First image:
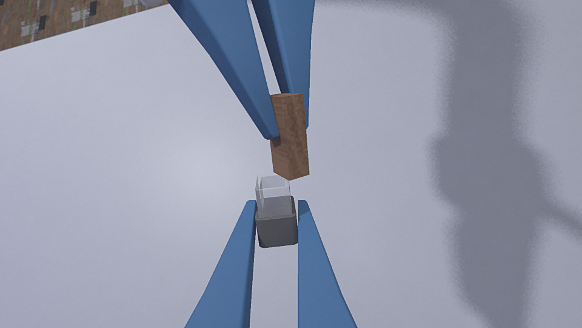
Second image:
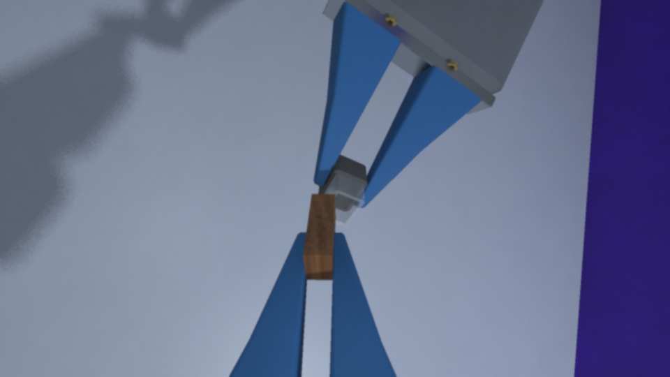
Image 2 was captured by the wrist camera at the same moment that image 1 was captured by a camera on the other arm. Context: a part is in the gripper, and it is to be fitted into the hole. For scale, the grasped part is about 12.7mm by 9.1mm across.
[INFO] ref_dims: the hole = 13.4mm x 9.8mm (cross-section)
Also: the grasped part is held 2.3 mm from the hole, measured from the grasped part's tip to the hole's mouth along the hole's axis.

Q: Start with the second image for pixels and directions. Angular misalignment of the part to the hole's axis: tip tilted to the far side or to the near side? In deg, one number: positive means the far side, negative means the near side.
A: 0
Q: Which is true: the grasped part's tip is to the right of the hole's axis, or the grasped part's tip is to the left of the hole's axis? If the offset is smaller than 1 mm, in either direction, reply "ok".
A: left
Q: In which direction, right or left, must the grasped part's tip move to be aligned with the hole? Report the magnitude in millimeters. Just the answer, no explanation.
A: 7.0 mm right
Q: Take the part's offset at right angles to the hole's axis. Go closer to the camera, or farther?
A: Farther.
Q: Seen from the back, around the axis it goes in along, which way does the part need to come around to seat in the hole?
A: Clockwise
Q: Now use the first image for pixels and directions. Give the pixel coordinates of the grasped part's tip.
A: (291, 173)
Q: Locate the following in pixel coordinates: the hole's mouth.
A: (272, 180)
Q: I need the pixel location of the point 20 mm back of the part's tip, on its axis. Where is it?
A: (286, 123)
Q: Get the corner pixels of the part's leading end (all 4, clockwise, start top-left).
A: (273, 172), (292, 166), (309, 174), (289, 180)
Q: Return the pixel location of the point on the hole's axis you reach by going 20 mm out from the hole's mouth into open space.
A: (266, 131)
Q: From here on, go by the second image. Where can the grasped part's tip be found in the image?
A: (324, 206)
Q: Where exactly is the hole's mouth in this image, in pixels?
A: (341, 209)
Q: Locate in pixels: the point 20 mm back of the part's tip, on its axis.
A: (320, 243)
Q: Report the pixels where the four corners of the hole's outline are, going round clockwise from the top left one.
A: (338, 193), (359, 202), (344, 224), (323, 216)
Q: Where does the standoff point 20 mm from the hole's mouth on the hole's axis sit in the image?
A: (340, 246)
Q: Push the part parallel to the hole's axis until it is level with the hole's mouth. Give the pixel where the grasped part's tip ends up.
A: (324, 202)
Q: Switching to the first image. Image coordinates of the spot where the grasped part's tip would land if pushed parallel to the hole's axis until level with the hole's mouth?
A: (291, 178)
